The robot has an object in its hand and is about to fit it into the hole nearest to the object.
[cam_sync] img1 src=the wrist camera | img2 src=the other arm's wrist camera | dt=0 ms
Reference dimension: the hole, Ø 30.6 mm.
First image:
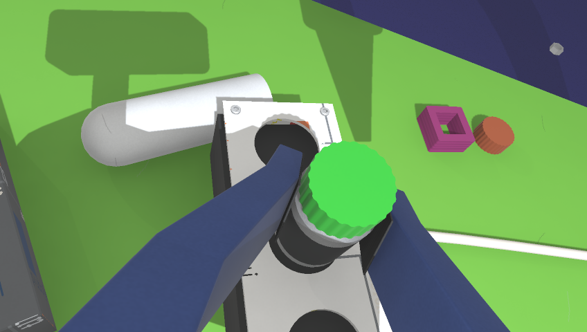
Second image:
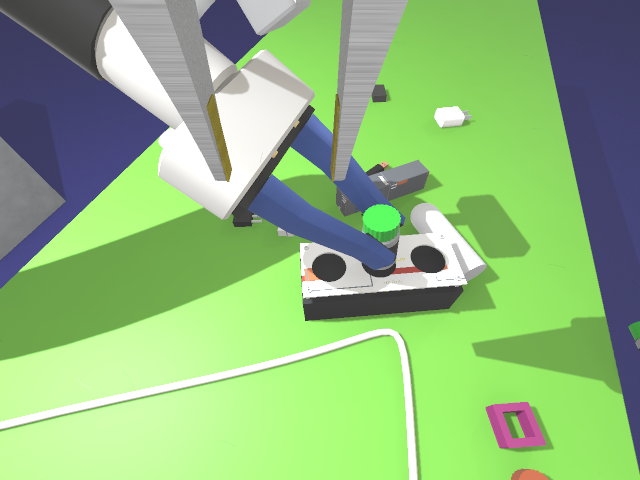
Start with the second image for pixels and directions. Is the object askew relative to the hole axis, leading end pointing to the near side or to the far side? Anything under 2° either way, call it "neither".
neither
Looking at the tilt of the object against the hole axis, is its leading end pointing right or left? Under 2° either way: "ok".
right
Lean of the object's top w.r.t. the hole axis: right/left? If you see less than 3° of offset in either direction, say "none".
left
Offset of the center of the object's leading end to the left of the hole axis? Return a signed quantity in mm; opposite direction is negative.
0.9
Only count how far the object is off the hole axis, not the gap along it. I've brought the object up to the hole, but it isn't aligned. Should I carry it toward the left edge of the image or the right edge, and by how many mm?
The right edge, 0.9 mm
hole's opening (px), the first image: (304, 237)
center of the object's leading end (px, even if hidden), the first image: (309, 231)
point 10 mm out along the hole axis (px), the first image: (311, 227)
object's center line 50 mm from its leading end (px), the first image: (352, 183)
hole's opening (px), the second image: (378, 262)
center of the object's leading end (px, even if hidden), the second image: (379, 257)
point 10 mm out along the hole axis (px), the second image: (380, 256)
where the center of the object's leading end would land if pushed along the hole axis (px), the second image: (377, 262)
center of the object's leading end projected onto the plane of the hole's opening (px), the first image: (304, 239)
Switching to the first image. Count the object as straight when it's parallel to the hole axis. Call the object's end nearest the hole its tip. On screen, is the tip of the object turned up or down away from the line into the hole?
up
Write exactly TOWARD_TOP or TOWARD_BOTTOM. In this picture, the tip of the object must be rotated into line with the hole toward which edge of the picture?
TOWARD_BOTTOM
